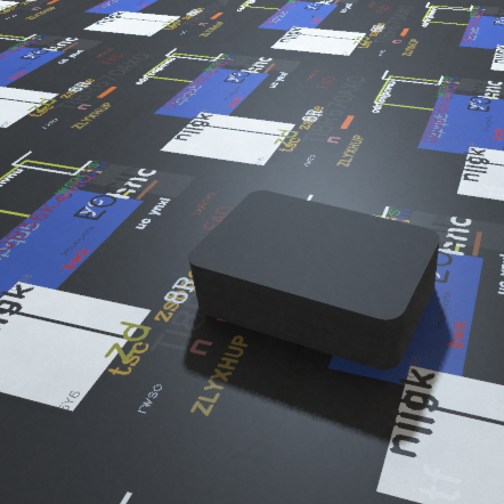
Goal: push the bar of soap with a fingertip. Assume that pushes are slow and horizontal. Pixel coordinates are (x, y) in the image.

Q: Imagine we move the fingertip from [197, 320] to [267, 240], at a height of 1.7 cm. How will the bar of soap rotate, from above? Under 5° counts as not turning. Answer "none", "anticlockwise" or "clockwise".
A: clockwise
